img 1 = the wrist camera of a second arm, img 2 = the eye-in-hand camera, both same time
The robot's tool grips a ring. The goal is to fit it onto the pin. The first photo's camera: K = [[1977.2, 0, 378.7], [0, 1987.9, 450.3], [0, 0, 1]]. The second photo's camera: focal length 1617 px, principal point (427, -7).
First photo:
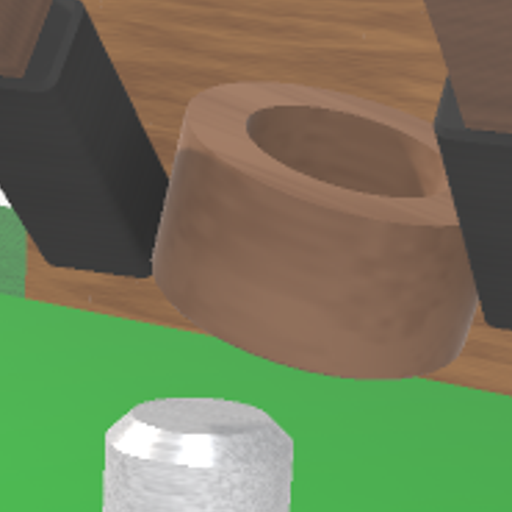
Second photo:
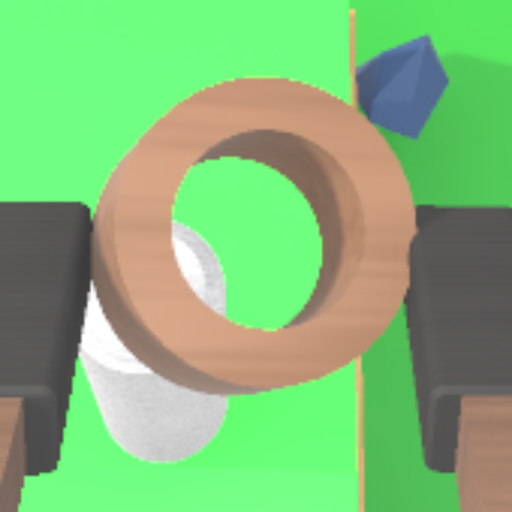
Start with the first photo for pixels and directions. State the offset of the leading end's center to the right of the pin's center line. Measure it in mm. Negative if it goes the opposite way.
+8.3

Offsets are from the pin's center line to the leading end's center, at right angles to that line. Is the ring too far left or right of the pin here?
right

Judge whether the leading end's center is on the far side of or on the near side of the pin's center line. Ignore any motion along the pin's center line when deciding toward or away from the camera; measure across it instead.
Near side

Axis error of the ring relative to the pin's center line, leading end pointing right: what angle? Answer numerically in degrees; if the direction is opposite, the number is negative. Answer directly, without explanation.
-10

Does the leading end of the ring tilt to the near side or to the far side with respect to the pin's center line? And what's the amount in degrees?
Far side, 13°
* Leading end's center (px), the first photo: (309, 300)
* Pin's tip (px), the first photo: (201, 415)
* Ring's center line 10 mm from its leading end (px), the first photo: (340, 187)
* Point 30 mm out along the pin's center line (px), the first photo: (220, 49)
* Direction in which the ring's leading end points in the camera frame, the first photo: [-0.26, 0.85, 0.46]
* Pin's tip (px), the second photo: (143, 288)
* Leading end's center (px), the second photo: (232, 249)
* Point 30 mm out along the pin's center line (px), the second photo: (124, 187)
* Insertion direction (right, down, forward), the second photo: [-0.11, 0.43, 0.90]
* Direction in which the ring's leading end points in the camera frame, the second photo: [-0.35, 0.28, 0.90]
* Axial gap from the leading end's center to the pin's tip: 10.8 mm
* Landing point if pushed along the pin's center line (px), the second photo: (233, 281)
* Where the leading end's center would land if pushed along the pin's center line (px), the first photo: (300, 429)
